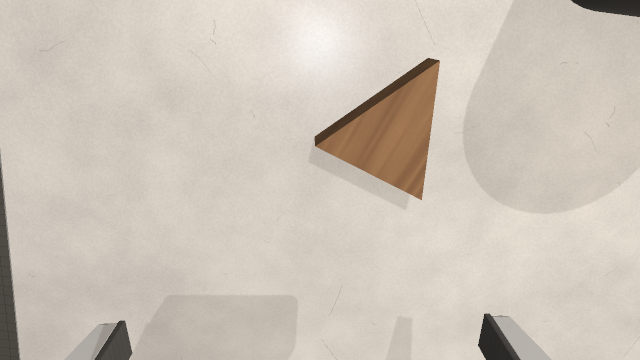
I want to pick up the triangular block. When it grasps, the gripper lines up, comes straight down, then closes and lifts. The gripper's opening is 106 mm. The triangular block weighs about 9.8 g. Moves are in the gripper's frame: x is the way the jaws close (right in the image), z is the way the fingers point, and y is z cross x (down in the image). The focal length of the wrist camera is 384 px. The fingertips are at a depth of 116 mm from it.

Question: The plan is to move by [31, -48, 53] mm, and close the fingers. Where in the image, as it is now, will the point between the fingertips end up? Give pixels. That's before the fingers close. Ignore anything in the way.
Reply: [387, 134]

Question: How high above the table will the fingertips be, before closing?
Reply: 8 mm

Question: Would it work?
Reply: Yes.
